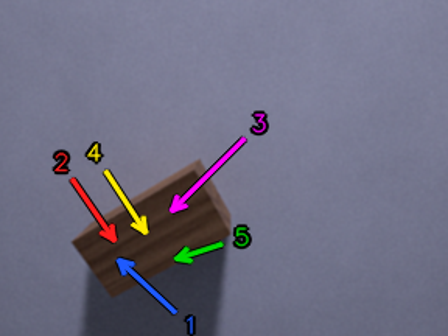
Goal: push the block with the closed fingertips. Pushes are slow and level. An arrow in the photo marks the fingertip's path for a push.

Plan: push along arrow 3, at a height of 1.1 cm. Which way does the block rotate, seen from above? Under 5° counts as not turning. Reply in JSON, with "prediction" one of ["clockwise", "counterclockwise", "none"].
{"prediction": "none"}
